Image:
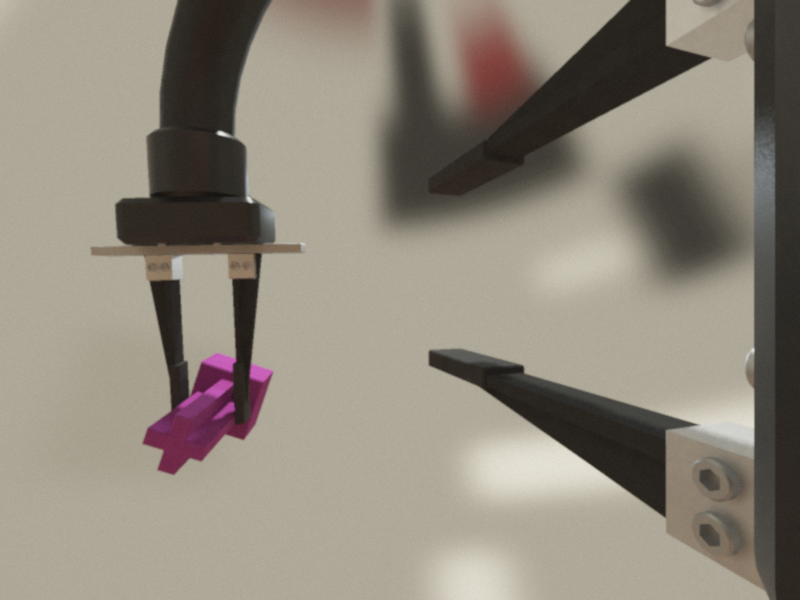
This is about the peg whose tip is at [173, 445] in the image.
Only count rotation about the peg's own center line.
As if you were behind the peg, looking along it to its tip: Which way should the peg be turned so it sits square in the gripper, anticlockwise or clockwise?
Clockwise

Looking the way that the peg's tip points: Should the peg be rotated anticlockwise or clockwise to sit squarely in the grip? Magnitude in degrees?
20.4° clockwise

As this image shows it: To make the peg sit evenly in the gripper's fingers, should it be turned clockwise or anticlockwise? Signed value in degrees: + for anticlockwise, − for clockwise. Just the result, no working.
20.4
